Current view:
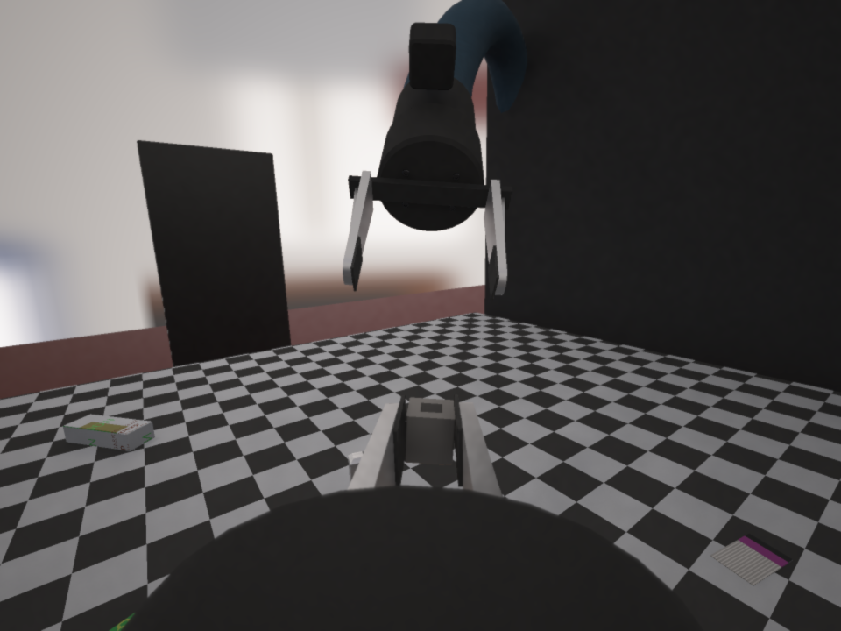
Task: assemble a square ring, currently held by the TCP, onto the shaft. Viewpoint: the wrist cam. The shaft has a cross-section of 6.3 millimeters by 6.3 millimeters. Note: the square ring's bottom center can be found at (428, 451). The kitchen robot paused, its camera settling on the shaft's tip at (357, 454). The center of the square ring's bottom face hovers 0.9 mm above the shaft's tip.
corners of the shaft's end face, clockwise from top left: (351, 453), (362, 451), (363, 456), (353, 458)
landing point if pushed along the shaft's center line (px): (428, 454)
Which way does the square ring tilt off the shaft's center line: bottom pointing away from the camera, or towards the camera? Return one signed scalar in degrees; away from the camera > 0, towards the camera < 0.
-1
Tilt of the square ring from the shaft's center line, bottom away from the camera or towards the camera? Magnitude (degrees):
towards, 1 degree
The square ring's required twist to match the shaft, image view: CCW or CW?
CCW
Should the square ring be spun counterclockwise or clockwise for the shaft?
Counterclockwise
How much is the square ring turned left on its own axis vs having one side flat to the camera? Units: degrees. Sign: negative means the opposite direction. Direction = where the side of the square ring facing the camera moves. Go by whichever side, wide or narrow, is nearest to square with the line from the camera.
-1
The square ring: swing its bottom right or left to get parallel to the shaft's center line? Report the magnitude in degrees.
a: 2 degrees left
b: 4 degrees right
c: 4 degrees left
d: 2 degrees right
b
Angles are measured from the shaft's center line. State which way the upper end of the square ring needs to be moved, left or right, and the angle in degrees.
Left, 4 degrees
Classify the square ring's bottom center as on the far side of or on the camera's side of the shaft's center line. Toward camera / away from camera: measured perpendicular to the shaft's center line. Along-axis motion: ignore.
camera's side
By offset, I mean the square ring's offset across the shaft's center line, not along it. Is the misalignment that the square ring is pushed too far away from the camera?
No
